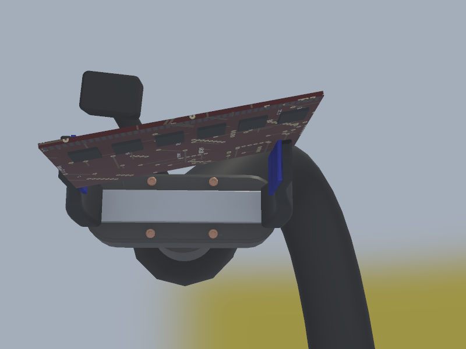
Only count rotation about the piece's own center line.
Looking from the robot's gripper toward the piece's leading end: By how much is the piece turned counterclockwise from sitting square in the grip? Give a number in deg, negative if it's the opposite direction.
-12
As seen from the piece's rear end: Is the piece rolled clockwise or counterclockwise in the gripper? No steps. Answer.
clockwise
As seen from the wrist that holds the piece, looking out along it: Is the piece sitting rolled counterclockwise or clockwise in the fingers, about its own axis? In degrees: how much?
clockwise, 12°
